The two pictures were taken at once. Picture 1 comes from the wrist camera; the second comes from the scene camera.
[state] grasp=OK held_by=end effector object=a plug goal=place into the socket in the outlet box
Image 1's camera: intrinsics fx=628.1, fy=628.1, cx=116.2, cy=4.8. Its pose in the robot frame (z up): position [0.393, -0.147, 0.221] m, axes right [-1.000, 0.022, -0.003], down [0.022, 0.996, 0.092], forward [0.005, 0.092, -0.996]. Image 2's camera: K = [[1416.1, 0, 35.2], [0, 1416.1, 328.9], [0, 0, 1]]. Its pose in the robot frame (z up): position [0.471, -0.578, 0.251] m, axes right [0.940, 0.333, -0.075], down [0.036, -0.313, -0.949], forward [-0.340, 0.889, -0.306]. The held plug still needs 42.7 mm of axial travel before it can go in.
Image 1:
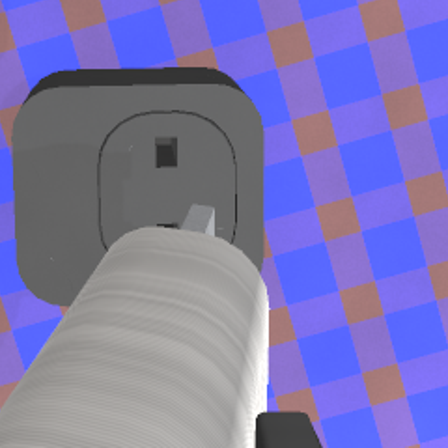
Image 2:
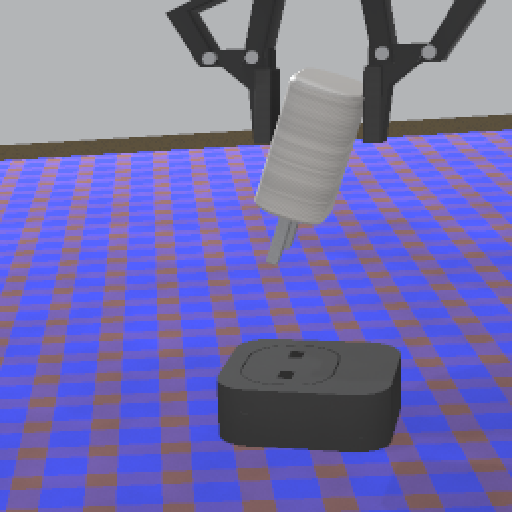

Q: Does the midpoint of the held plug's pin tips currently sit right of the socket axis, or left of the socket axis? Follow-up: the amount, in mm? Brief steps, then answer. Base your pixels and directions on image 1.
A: Tip at (203, 280), socket at (167, 195)
Gap along the axis ≈ 42.7 mm
Pushed straight in, it lands at (180, 189)
Its miss has a component of 14.1 px right
Scale that way ≈ 4.04 px/mm
Offset = 14.1 / 4.04 = 3.5 mm
Answer: Right, 3.5 mm
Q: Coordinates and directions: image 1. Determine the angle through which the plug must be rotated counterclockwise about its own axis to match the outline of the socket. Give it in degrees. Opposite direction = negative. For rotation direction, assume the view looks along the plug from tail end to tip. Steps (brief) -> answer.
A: Across its tip, its midline runs from (192, 278) to (214, 282)
Matched to the socket, that would run from (192, 278) to (214, 281)
So it's rolled about 1° clockwise
Answer: 1
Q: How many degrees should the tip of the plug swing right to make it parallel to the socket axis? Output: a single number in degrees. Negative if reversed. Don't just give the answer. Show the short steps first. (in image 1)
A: Tip at (203, 280)
30 mm back along its center line: (164, 394)
If it were straight, that would be at (233, 399)
The difference has a component of 66.9 px left
At about 7.5 px/mm, that's 66.9 / 7.5 = 8.9 mm
Its tail end leans asin(8.9 / 30) = 17° that way, so its tip points right
Answer: -17
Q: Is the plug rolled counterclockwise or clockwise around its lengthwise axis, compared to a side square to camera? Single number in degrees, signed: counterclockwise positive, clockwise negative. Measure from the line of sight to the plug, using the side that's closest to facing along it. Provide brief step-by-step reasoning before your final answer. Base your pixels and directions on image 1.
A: Across its tip, its midline runs from (192, 278) to (214, 282)
Square to the camera, that would run from (192, 275) to (213, 284)
So it's rolled about 16° counterclockwise
Answer: 16
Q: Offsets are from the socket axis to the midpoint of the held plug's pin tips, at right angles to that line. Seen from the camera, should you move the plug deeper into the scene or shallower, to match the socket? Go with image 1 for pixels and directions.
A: Deeper
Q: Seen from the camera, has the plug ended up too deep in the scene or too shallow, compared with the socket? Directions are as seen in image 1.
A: Too shallow
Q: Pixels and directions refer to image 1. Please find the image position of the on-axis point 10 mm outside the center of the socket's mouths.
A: (170, 212)
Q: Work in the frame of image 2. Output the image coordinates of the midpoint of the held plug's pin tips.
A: (278, 254)
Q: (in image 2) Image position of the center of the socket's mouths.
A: (290, 364)
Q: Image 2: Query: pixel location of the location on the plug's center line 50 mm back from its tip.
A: (319, 122)
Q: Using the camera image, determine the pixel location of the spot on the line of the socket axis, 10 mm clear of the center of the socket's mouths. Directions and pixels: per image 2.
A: (290, 339)
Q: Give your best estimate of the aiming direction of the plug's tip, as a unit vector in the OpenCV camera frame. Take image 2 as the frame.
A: [-0.22, 0.90, 0.39]
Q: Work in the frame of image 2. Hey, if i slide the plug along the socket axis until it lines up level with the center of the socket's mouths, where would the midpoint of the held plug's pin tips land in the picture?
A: (281, 365)
